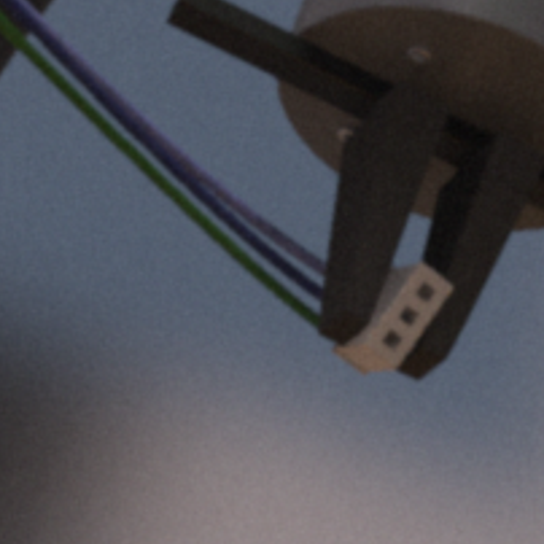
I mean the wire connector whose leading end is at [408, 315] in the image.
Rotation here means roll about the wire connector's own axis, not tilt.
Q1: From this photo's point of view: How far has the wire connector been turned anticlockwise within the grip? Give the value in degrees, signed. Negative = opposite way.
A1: -12.3
